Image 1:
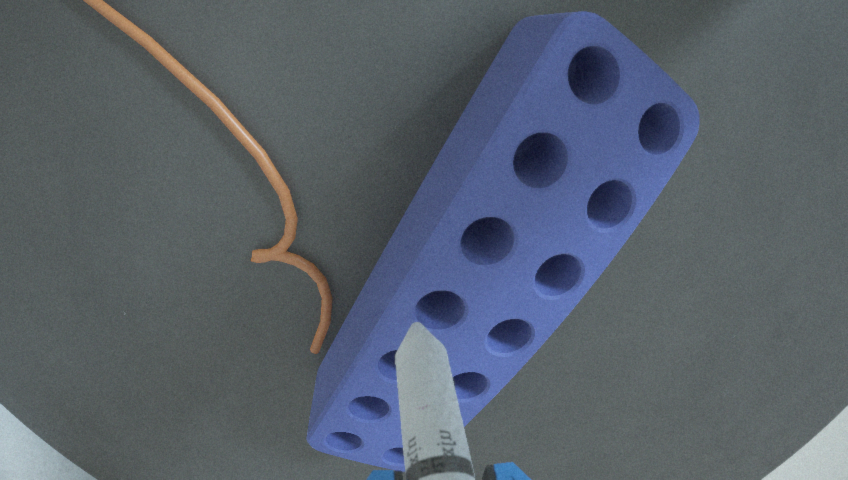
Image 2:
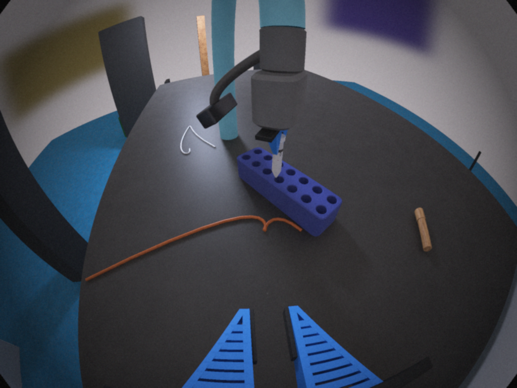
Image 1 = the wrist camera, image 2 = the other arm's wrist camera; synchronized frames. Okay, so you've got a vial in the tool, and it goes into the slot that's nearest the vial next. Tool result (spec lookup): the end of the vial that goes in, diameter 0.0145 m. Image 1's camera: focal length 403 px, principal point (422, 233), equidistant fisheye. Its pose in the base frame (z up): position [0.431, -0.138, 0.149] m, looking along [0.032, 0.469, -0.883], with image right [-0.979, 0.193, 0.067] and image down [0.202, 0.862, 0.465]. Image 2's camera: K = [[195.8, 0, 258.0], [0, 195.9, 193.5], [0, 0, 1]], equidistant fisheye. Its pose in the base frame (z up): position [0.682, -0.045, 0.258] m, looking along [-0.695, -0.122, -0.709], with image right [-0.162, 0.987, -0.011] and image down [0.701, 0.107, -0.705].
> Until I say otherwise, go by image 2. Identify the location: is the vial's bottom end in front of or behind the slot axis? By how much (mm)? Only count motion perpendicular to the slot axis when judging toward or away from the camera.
In front, 7.3 mm

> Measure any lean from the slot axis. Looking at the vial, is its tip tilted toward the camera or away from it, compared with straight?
toward

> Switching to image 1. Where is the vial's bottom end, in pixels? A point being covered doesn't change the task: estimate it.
(416, 326)

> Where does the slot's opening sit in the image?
(440, 312)

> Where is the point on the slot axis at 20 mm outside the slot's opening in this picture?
(447, 355)

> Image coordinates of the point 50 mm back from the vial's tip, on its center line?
(439, 473)

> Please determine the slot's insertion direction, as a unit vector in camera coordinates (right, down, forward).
[-0.07, -0.46, 0.88]

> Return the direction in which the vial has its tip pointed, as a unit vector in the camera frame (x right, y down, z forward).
[-0.11, -0.47, 0.88]

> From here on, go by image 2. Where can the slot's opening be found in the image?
(279, 179)

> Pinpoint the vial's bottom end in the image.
(275, 176)

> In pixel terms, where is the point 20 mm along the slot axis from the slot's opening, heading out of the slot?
(280, 169)

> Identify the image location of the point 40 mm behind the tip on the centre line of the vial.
(277, 155)

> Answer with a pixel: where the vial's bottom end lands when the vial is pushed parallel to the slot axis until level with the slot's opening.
(275, 181)

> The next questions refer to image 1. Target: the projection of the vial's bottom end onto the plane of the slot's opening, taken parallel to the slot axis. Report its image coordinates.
(414, 304)

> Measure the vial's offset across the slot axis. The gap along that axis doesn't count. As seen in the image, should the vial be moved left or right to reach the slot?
Right

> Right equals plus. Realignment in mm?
8.0 mm
